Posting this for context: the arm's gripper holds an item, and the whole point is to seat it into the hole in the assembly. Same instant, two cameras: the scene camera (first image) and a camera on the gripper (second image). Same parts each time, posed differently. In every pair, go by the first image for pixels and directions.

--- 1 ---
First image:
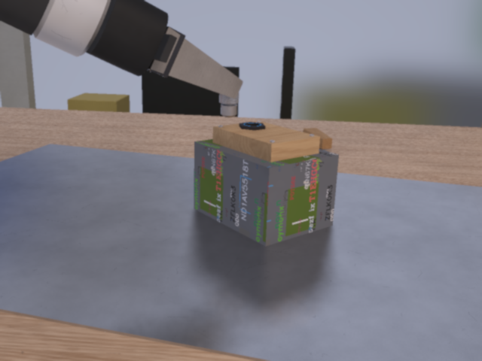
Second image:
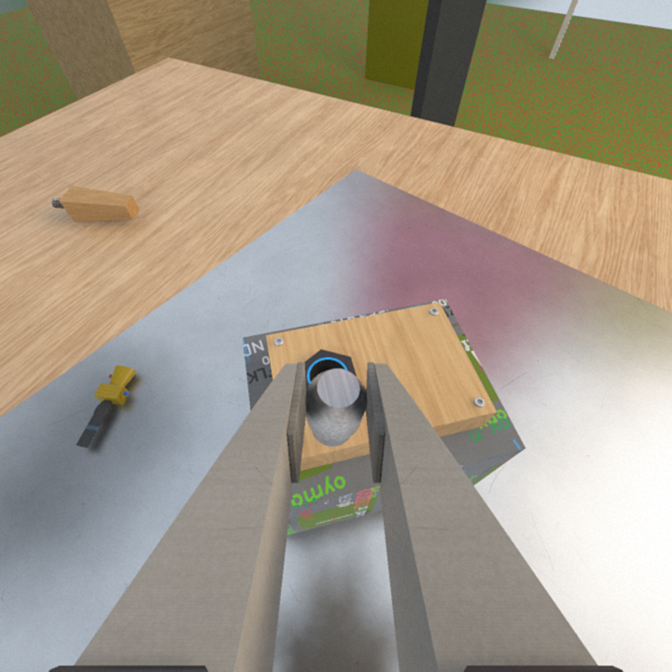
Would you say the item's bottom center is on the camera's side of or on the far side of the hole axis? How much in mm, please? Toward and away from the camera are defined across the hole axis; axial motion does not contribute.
Camera's side, 13 mm

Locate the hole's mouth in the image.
(252, 124)

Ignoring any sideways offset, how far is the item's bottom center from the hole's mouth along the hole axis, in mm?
10 mm

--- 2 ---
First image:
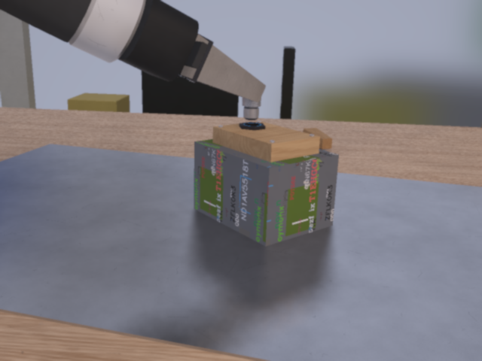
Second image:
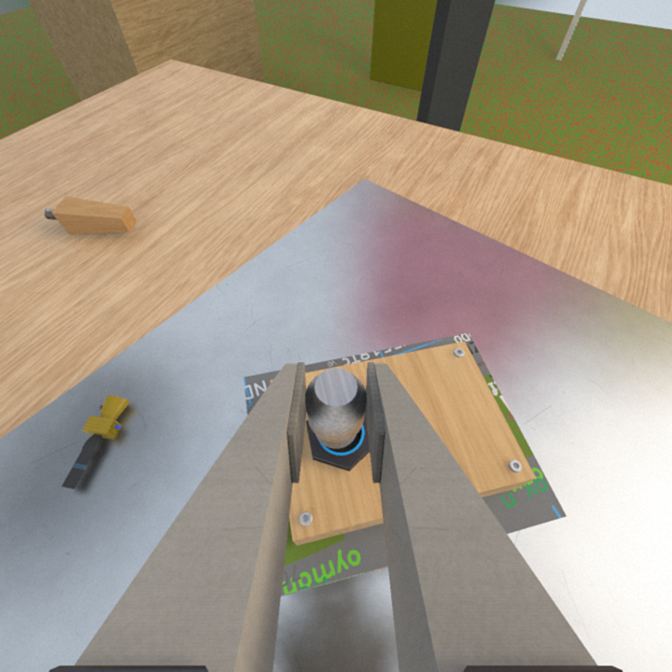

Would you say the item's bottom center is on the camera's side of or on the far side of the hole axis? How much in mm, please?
Far side, 1 mm

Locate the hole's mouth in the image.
(252, 124)

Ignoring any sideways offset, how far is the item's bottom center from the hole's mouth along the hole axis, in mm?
5 mm
